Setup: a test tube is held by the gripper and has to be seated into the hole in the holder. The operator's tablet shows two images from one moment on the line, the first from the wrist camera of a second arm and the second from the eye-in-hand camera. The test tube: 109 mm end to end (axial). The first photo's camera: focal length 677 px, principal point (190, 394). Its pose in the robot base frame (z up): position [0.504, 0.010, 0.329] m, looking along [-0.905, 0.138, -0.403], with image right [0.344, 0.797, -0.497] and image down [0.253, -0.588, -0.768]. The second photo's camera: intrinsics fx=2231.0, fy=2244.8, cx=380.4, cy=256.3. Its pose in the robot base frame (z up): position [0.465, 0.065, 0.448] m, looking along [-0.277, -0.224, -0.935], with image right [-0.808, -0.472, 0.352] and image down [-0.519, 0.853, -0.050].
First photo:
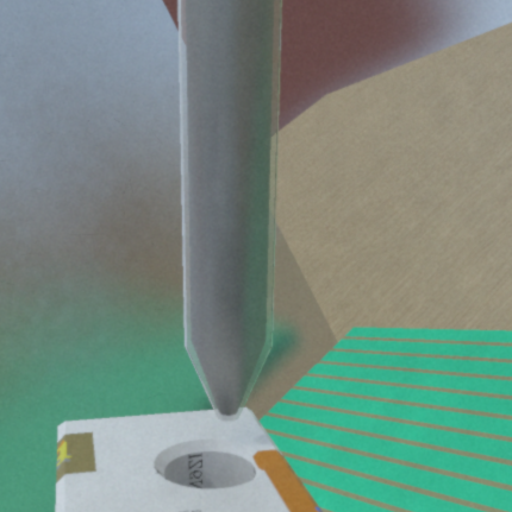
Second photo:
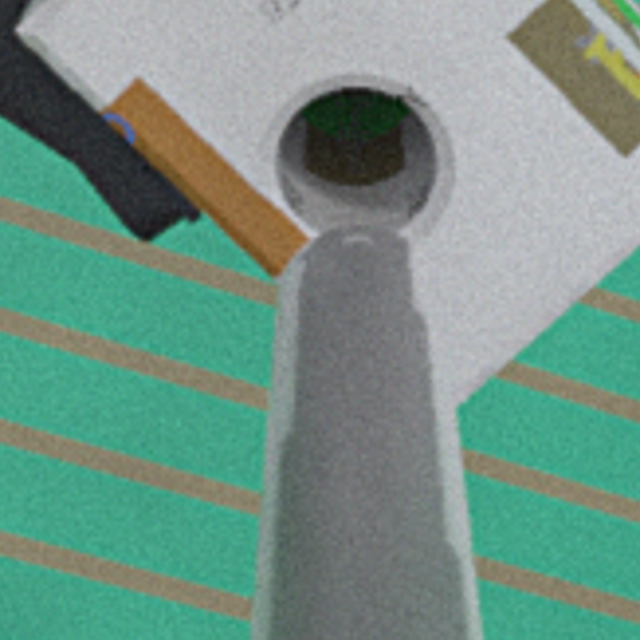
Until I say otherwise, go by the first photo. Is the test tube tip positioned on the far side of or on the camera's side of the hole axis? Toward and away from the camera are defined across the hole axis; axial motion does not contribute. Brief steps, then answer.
The first photo: tip at (228, 417), hole at (209, 462)
The second photo: tip at (358, 253), hole at (356, 170)
Let g be the gap along the axis, d the offset away from the first photo's camera, and s the offset to the right in the first photo
s ≈ 2.6 mm
In the first photo it looks 6.4 mm out along the axis: 0.9 g + 0.44 d - 0.01 s = 6.4
In the second photo it looks 6.4 mm out along the axis: 0.3 g + 0.82 d + 0.49 s = 6.4
Solving: g = 5.0 mm, d = 4.4 mm
Answer: Far side
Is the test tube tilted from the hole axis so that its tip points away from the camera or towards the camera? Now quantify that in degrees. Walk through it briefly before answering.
If it were straight, the test tube would be seen about 68° from end-on
It's seen about 68° from end-on
Its tail end leans 68 - 68 = 0°
Answer: 0 degrees
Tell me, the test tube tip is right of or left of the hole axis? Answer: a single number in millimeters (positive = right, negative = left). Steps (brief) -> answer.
Tip at (228, 417), hole at (209, 462)
Gap along the axis ≈ 5.0 mm
Pushed straight in, it lands at (228, 448)
Its miss has a component of 18.1 px right
Scale that way ≈ 6.94 px/mm
Offset = 18.1 / 6.94 = 2.6 mm
Answer: +2.6
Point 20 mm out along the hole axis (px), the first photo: (209, 324)
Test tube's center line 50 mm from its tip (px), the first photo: (229, 29)
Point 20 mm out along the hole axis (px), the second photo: (358, 256)
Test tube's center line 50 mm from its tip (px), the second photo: (364, 550)
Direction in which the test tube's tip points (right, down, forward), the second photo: [-0.02, -0.34, 0.94]
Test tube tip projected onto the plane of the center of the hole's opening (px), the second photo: (358, 232)
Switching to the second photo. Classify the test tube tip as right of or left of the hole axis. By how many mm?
Right, 0.1 mm
